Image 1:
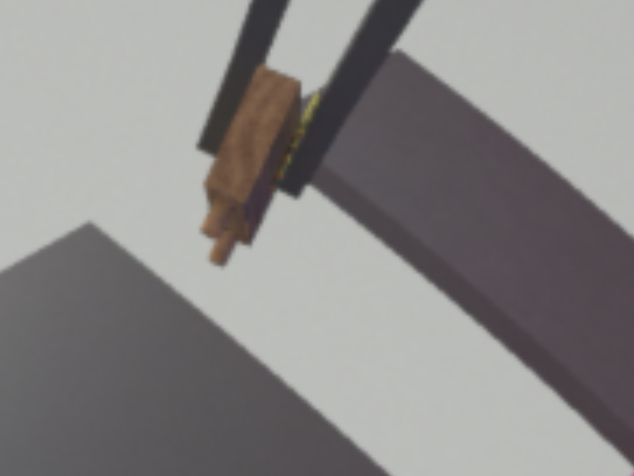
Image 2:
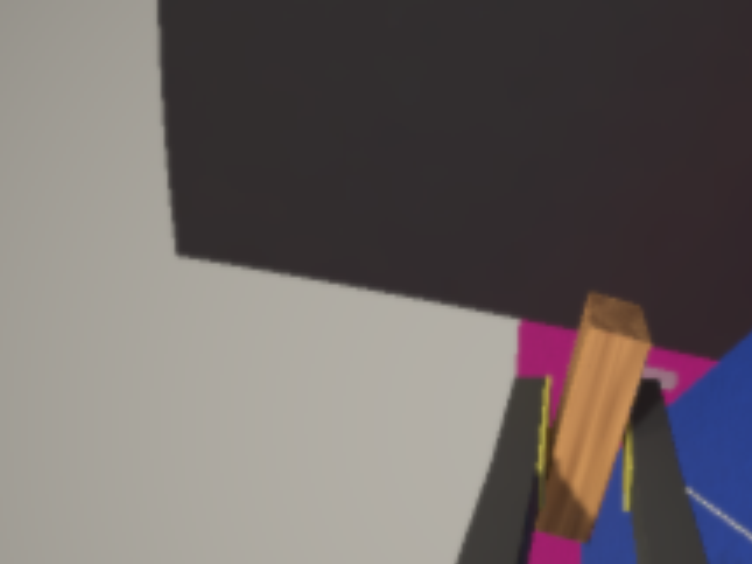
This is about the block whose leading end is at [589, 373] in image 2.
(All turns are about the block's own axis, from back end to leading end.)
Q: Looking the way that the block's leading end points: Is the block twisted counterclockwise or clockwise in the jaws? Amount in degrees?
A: clockwise, 14.4°
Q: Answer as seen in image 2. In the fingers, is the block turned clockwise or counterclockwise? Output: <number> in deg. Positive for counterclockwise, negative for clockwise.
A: -14.4
